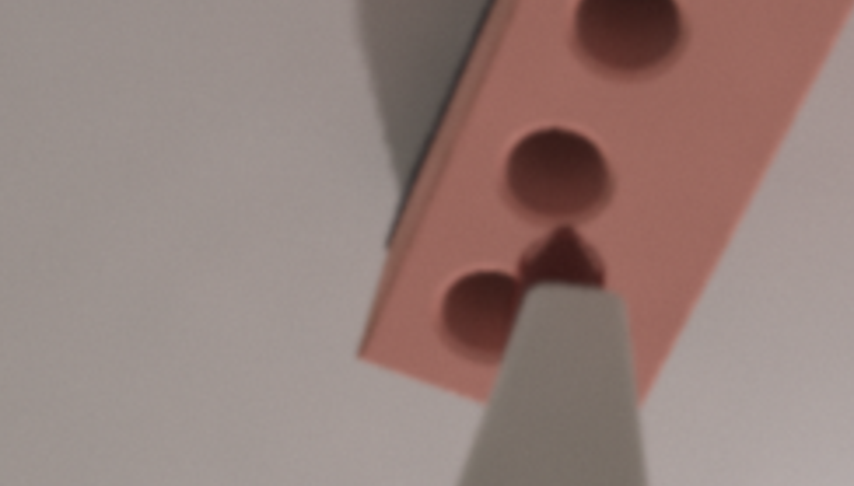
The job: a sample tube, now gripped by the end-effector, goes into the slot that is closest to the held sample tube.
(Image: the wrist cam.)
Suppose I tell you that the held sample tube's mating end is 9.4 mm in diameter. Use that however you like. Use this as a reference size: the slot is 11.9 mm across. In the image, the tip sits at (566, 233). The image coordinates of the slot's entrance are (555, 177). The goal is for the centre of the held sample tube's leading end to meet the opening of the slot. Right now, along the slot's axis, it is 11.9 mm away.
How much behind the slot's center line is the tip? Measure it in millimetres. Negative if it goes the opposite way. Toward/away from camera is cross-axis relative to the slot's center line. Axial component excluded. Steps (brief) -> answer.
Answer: Tip at (566, 233), slot at (555, 177)
Gap along the axis ≈ 11.9 mm
Pushed straight in, it lands at (573, 182)
Its miss has a component of 2.8 px away from the viewer
Scale that way ≈ 7.65 px/mm
Offset = 2.8 / 7.65 = 0.4 mm
Answer: +0.4
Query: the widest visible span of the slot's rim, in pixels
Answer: 104
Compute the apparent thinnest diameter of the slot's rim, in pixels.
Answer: 91
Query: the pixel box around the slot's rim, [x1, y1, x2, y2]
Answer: [503, 130, 607, 222]
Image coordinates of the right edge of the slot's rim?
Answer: (607, 184)
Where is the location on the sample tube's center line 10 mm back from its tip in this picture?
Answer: (560, 281)
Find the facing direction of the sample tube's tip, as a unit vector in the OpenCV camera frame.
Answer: [-0.02, -0.46, 0.89]
